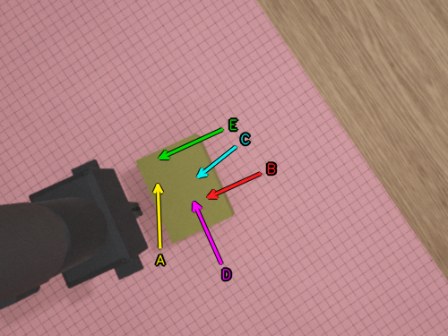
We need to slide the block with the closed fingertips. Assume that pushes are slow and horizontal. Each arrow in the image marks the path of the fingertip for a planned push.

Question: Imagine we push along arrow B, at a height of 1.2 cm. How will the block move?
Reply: It slides, and turns clockwise by about 10° (seen from above).
